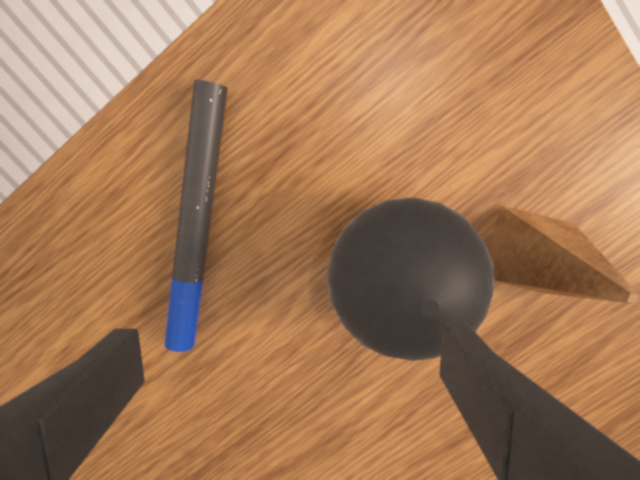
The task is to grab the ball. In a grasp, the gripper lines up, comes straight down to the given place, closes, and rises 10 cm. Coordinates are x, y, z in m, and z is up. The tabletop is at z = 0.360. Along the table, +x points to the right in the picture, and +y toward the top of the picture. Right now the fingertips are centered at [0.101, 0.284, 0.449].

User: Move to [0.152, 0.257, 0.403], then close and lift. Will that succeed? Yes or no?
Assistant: No
